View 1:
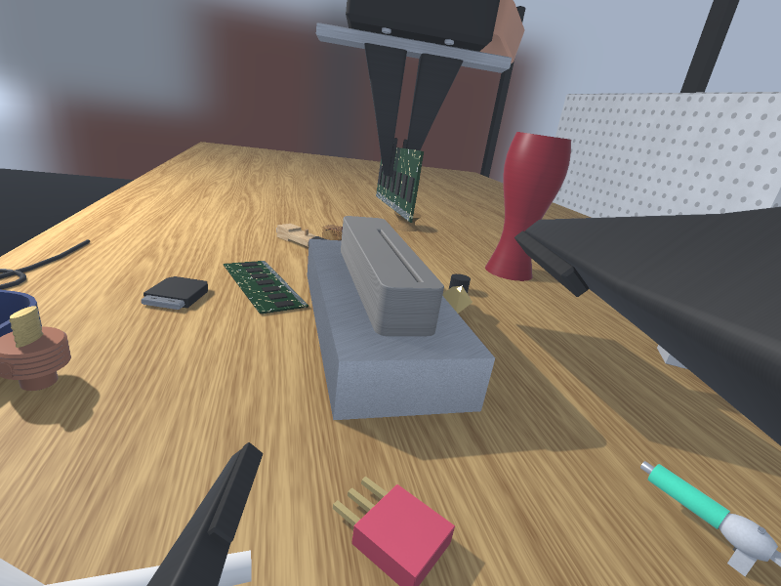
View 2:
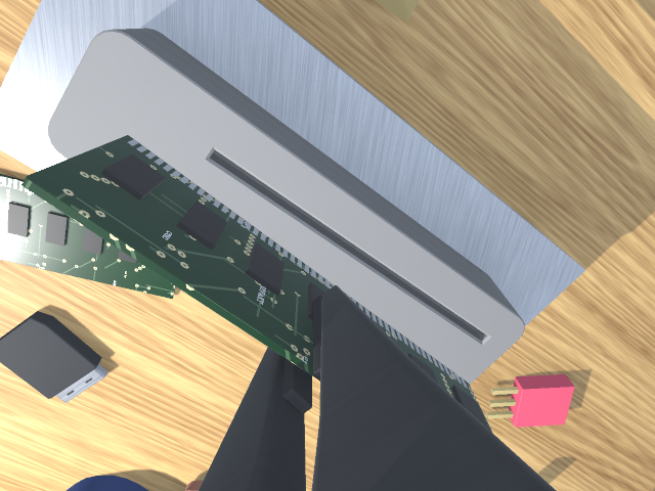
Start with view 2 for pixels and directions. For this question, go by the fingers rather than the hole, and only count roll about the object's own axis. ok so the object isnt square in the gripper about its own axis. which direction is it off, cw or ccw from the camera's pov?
ccw
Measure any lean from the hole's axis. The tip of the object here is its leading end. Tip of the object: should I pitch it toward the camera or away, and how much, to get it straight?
Toward, 4.0°
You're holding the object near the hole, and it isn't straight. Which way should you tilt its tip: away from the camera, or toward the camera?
toward
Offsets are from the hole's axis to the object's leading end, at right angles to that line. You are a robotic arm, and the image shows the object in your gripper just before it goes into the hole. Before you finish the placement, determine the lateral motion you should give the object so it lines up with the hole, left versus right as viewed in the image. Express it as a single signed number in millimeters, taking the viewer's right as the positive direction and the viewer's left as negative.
+12.8 mm
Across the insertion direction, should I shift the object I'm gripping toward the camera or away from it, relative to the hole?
I should shift it away from the camera.
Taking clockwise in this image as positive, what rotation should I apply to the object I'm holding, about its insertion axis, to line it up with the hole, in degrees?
-2.2°
